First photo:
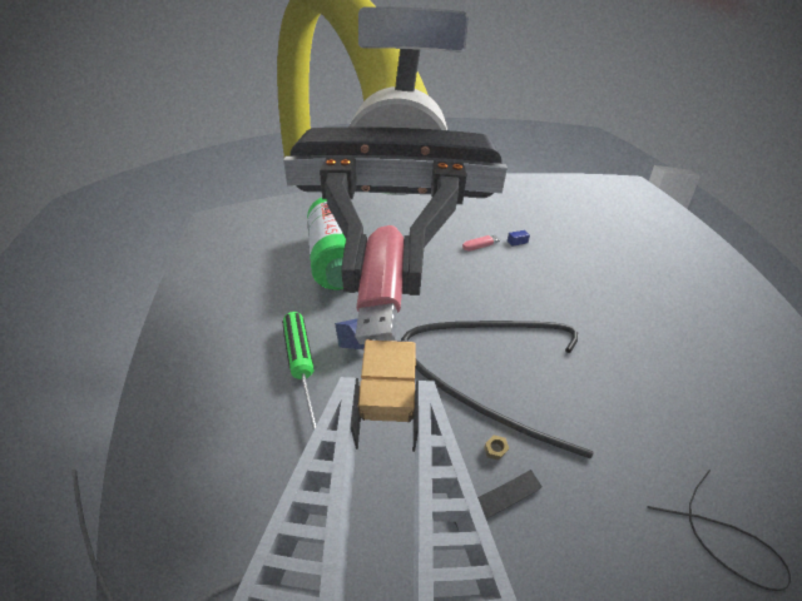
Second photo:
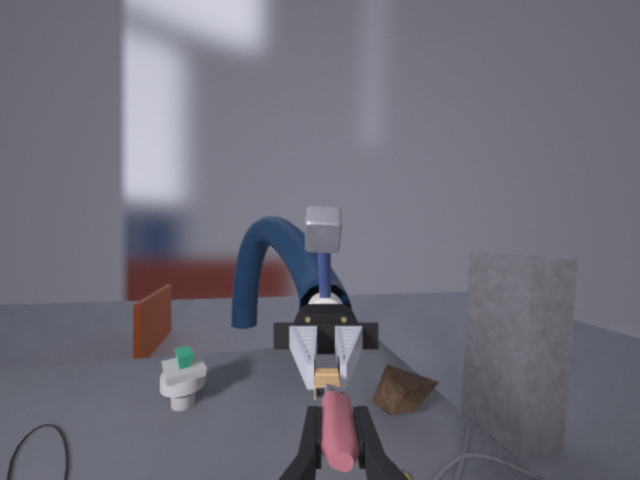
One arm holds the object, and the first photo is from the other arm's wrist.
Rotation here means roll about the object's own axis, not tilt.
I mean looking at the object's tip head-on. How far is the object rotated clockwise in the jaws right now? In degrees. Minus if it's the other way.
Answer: -16.7
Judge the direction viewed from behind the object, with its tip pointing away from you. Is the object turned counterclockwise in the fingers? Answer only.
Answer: no
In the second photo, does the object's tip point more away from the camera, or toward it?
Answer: away
